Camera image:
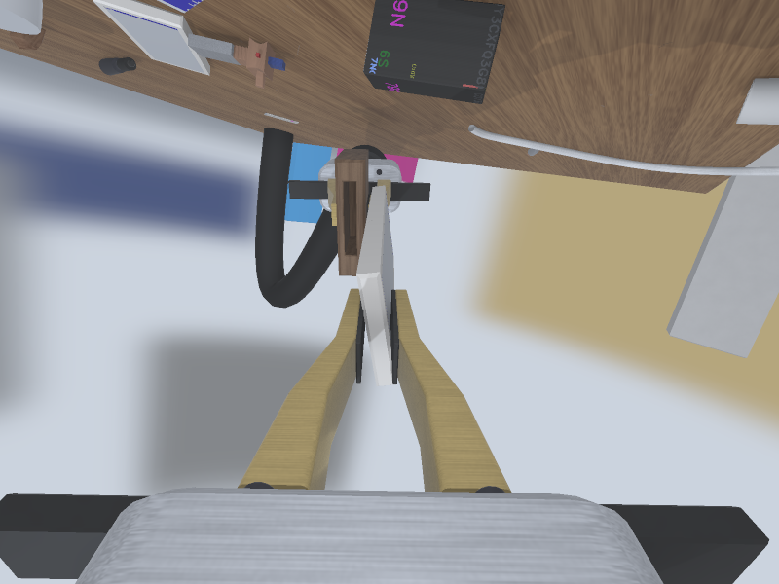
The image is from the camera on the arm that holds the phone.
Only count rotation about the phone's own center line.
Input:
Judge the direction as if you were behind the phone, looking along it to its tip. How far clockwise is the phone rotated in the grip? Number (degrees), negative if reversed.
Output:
-8.4

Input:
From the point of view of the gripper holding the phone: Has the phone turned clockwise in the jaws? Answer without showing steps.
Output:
No

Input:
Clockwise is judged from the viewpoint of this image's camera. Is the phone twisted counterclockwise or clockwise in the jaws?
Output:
Counterclockwise

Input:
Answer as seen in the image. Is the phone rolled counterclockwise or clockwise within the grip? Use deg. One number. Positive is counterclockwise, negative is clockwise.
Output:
8.4
